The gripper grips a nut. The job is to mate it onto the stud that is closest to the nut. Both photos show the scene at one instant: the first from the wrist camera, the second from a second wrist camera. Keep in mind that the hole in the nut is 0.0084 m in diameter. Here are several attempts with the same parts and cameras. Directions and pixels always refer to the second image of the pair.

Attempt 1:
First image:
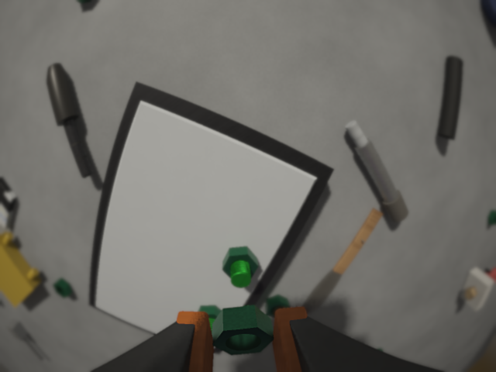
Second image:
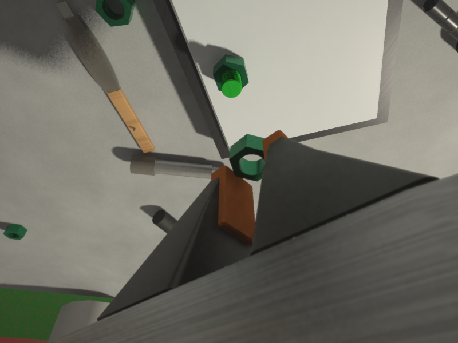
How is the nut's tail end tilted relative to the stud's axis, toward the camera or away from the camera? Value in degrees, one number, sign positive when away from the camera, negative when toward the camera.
-3.9
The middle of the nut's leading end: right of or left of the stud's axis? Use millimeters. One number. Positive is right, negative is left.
5.7
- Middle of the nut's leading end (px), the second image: (252,151)
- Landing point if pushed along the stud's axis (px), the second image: (247,103)
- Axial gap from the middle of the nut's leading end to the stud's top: 28.0 mm

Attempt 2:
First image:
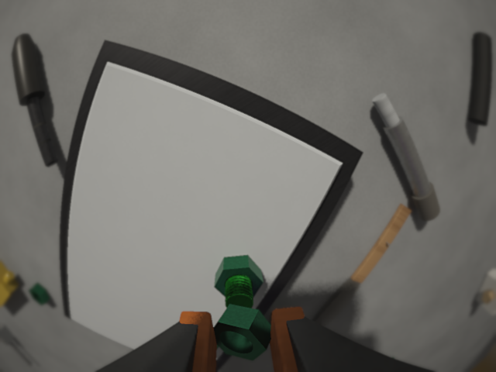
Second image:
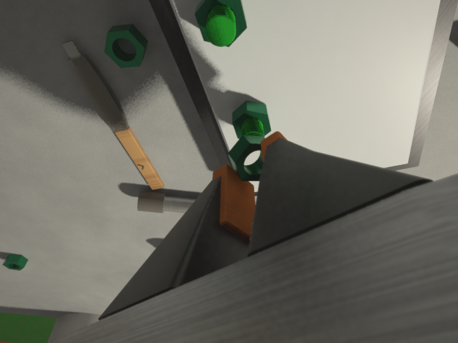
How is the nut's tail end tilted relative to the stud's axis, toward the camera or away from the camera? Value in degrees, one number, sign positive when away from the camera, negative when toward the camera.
-12.9
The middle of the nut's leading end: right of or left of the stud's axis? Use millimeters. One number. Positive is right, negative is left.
-2.0
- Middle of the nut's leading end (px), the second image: (248,153)
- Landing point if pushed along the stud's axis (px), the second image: (247,141)
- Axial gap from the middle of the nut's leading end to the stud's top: 6.1 mm

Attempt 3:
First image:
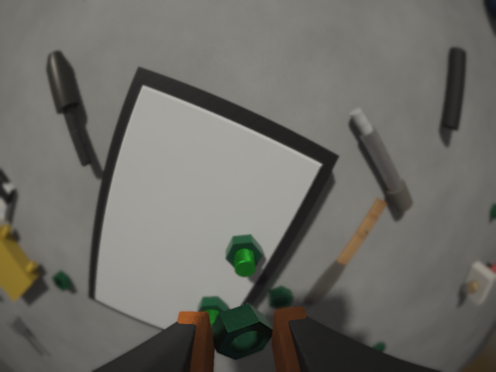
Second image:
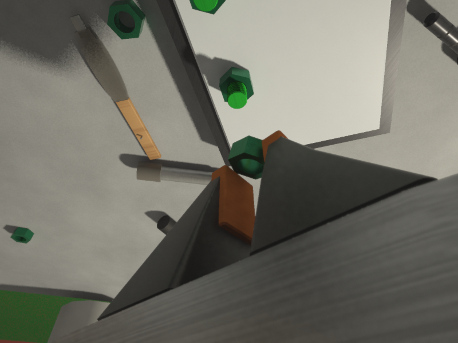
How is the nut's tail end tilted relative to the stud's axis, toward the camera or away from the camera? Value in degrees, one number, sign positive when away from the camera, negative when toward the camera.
12.1
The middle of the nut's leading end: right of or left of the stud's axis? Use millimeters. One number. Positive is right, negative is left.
5.0
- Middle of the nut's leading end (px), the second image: (254,149)
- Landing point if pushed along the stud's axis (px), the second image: (250,102)
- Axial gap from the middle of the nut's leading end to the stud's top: 28.3 mm

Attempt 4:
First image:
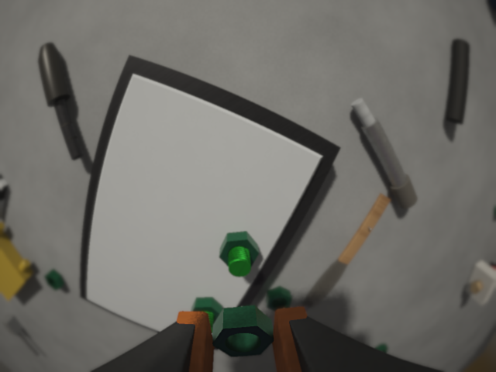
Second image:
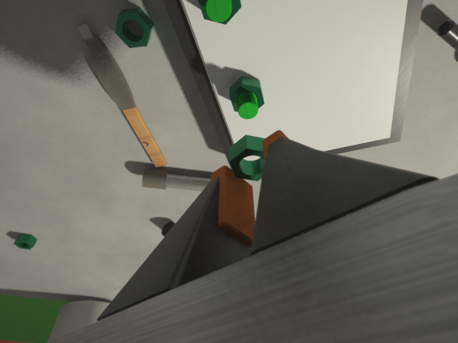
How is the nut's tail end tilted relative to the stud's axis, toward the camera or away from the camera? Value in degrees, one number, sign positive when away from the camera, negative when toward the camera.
0.0
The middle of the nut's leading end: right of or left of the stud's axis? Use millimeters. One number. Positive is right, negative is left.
0.0
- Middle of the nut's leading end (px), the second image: (251,151)
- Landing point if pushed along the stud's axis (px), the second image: (248,111)
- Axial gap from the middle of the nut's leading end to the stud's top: 23.3 mm

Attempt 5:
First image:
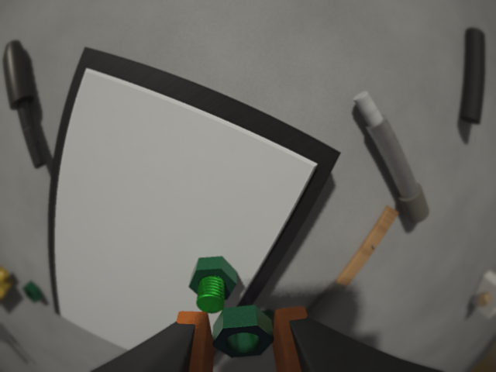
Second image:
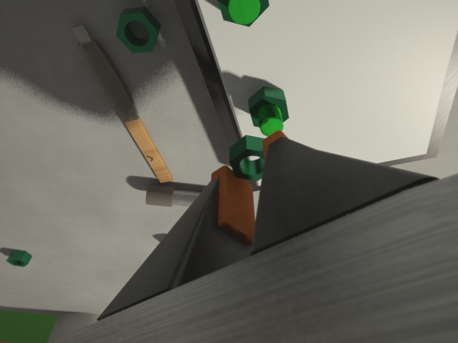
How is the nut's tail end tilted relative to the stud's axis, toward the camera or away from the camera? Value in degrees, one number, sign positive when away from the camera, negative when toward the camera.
1.1
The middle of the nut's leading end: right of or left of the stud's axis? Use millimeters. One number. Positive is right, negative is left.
-7.6
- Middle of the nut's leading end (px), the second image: (251,151)
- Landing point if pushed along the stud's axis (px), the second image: (250,139)
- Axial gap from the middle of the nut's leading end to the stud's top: 5.9 mm

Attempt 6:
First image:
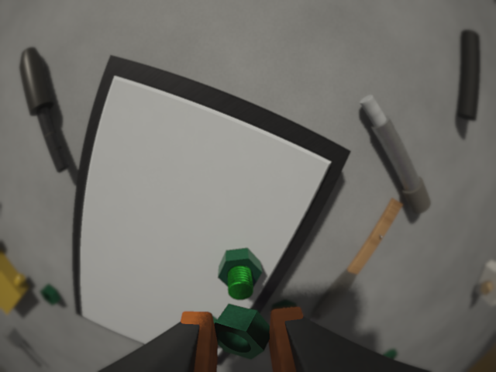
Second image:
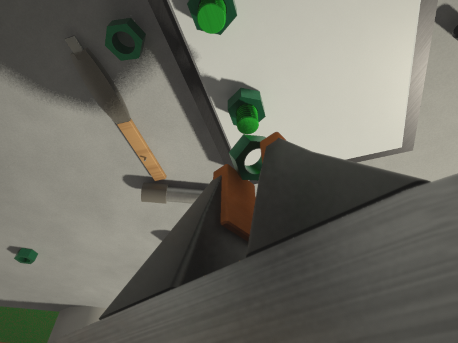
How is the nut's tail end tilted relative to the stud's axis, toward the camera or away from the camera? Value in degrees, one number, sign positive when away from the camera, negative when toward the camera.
-18.1
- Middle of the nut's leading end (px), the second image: (249,153)
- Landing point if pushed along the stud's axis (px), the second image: (247,129)
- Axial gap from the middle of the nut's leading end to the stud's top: 13.1 mm
